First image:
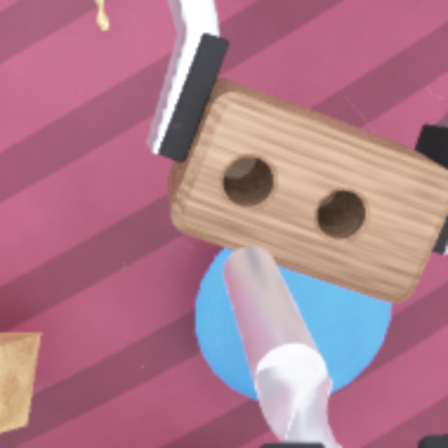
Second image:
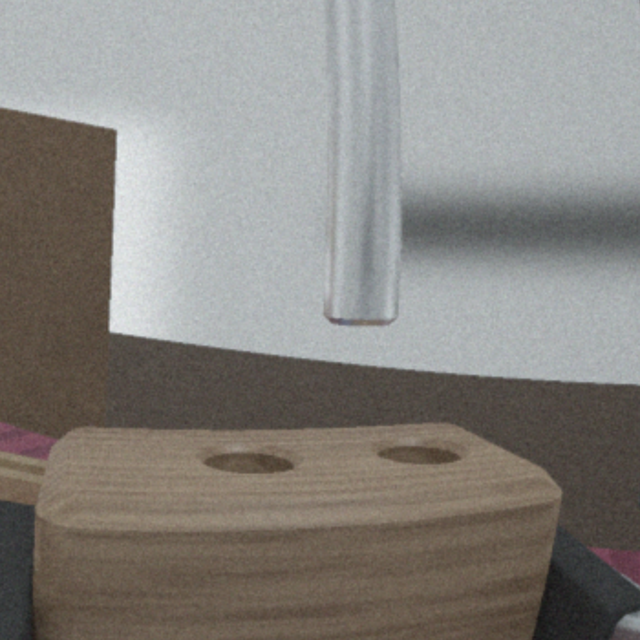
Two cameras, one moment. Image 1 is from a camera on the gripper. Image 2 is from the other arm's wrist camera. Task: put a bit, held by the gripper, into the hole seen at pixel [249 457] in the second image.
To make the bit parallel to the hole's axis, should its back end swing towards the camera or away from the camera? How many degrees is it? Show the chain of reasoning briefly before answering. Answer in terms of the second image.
Leading end at (360, 323)
30 mm back along its center line: (363, 76)
If it were straight, that would be at (363, 76)
The difference has a component of 0.0 px towards the camera
At about 1.9 px/mm, that's 0.0 / 1.9 = 0.0 mm
Its back end leans asin(0.0 / 30) = 0° that way
Answer: 0°
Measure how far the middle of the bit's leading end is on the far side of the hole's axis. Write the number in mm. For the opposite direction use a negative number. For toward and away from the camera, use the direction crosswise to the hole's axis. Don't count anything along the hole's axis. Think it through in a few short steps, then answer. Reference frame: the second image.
The second image: leading end at (360, 323), hole at (249, 457)
The first image: leading end at (249, 270), hole at (342, 215)
Let g be the gap along the axis, d the offset away from the second image's camera, and s the offset to the right in the second image
s ≈ 11.2 mm
In the second image it looks 16.5 mm out along the axis: 0.96 g + 0.28 d - 0.02 s = 16.5
In the first image it looks -18.1 mm across the axis (right is positive): -0.98 d - 0.19 s = -18.1
Solving: g = 12.7 mm, d = 16.3 mm
Answer: 16.3
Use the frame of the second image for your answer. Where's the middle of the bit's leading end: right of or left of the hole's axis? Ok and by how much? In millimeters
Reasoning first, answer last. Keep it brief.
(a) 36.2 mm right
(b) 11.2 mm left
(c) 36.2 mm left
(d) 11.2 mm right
Leading end at (360, 323), hole at (249, 457)
Gap along the axis ≈ 12.7 mm
Pushed straight in, it lands at (352, 425)
Its miss has a component of 99.5 px right
Scale that way ≈ 8.86 px/mm
Offset = 99.5 / 8.86 = 11.2 mm
Answer: d
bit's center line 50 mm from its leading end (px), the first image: (295, 389)
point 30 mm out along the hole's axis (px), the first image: (382, 261)
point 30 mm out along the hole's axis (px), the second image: (263, 163)
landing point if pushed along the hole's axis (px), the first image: (241, 249)
